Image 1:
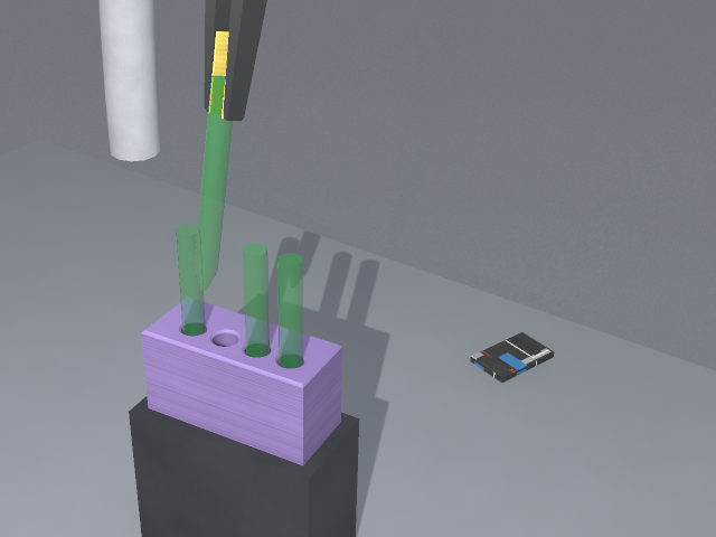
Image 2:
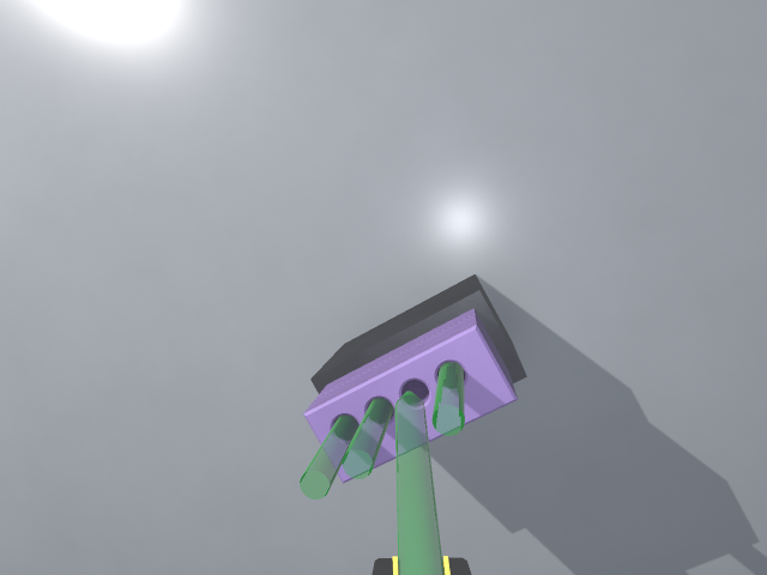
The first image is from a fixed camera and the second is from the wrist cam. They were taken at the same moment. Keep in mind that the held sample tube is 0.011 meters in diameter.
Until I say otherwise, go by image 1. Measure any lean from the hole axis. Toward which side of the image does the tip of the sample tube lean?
Left
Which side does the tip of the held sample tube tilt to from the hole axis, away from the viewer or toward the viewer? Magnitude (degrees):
12 deg toward
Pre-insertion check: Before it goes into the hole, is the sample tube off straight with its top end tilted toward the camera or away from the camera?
Its top end is tilted 12° away from the camera.
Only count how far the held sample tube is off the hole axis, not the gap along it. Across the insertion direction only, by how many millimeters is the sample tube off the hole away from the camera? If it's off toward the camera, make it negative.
-4.1 mm
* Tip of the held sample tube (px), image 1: (203, 289)
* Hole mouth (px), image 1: (225, 337)
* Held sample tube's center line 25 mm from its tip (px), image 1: (208, 237)
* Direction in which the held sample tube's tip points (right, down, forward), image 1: [-0.13, 0.95, 0.29]
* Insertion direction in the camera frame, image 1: [-0.02, 0.87, 0.50]
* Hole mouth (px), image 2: (415, 394)
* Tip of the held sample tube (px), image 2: (408, 394)
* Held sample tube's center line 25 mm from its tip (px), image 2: (411, 431)
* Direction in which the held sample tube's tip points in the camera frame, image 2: [0.01, -0.33, 0.94]
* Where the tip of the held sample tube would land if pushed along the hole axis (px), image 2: (415, 372)
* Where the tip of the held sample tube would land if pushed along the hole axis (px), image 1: (206, 343)
